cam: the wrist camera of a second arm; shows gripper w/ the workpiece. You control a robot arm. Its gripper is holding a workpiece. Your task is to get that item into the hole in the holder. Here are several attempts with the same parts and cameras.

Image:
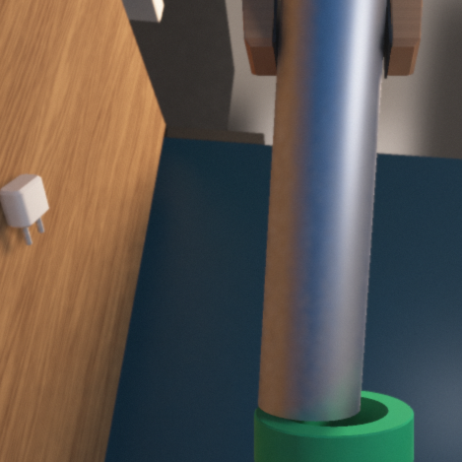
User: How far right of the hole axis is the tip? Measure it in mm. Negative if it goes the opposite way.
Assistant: -6
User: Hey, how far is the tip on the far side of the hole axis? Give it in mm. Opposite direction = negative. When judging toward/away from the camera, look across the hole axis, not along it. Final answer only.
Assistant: 0
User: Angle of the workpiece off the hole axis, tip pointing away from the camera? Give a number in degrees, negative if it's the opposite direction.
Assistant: +0.1
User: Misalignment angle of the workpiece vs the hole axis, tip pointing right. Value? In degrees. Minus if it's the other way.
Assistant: -3.6
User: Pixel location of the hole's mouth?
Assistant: x=333, y=408
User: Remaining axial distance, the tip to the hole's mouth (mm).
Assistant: 1 mm

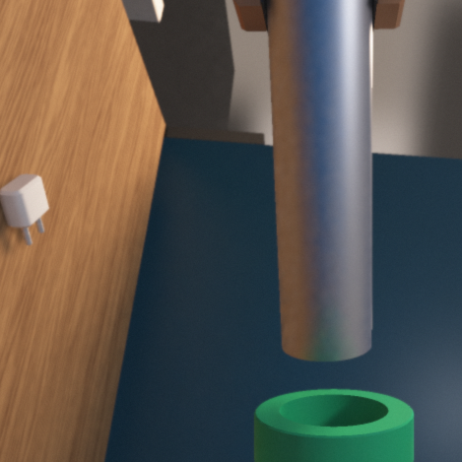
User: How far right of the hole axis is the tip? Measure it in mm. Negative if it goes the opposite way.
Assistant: -2
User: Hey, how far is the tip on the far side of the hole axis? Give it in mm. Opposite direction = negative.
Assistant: +18
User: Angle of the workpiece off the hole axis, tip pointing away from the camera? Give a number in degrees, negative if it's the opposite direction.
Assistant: +11.3
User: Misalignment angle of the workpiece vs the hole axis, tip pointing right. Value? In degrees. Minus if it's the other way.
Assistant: +1.0
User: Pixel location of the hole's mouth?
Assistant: x=333, y=408
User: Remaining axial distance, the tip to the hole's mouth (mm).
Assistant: 14 mm

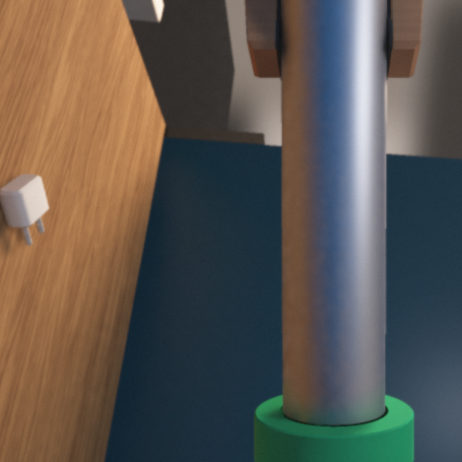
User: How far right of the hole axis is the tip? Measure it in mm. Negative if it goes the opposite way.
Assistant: 0
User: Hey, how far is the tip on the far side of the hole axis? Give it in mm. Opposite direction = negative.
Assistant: 0
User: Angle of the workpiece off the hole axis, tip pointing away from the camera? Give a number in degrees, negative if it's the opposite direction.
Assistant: 0.0
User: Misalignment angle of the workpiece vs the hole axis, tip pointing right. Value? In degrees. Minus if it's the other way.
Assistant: 0.0
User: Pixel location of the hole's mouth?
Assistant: x=333, y=408
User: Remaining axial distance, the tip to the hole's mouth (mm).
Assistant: 0 mm

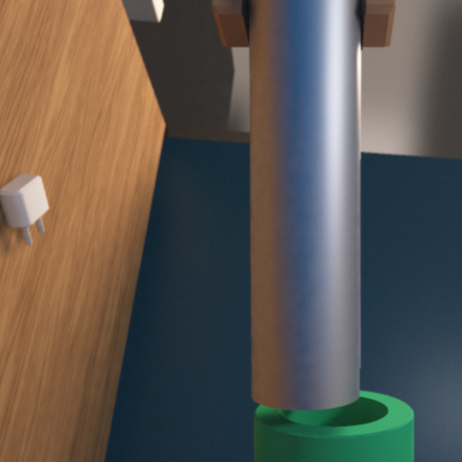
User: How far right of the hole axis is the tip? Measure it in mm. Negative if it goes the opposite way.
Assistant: -7
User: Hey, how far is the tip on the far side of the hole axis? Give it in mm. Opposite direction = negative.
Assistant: -6
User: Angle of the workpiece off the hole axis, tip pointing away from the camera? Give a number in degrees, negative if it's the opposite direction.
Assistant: 0.0
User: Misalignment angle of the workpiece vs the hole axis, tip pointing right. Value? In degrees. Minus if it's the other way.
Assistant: 0.0
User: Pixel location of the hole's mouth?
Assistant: x=333, y=408
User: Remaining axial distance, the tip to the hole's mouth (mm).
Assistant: 5 mm

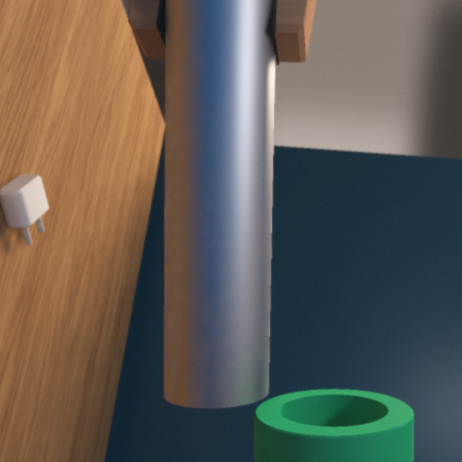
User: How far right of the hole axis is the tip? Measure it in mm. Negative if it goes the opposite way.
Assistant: -29
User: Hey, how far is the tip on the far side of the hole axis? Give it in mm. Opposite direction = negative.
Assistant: +4
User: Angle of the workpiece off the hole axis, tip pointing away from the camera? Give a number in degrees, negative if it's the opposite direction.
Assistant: +1.4
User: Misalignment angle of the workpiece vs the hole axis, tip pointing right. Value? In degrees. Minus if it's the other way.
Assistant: -1.4
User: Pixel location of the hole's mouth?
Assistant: x=333, y=408
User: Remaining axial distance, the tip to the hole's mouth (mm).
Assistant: 4 mm

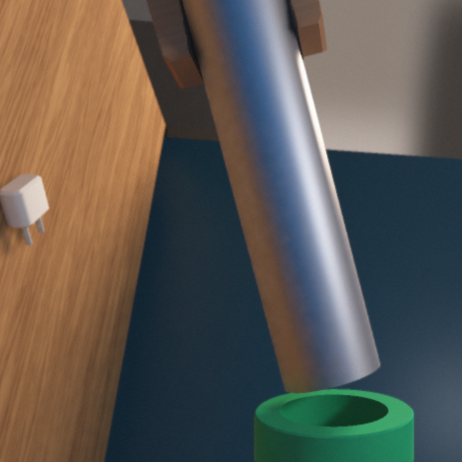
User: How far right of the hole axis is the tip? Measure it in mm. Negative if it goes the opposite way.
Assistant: 0
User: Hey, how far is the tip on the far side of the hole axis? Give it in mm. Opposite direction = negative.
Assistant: +5
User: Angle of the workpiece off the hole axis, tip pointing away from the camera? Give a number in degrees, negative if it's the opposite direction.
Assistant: -0.8
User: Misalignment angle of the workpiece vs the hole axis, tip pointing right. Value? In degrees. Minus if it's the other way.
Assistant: +14.5
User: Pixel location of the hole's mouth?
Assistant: x=333, y=408
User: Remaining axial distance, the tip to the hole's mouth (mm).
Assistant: 7 mm

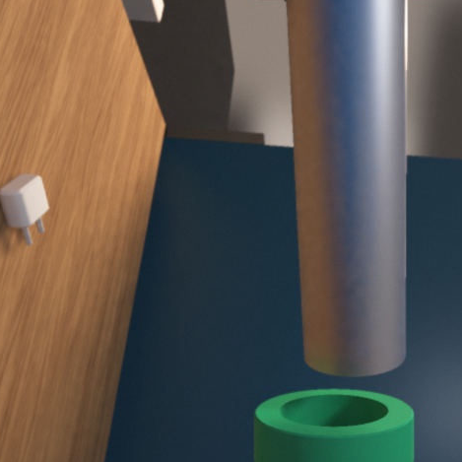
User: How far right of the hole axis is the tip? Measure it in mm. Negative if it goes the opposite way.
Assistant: +5
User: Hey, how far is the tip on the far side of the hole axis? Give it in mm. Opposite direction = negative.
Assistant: +2
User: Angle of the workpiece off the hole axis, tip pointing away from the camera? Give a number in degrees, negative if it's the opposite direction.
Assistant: +12.1
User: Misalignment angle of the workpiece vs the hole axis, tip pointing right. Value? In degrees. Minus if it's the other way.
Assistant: +1.6
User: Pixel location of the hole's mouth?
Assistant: x=333, y=408
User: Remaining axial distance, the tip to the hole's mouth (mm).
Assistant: 13 mm
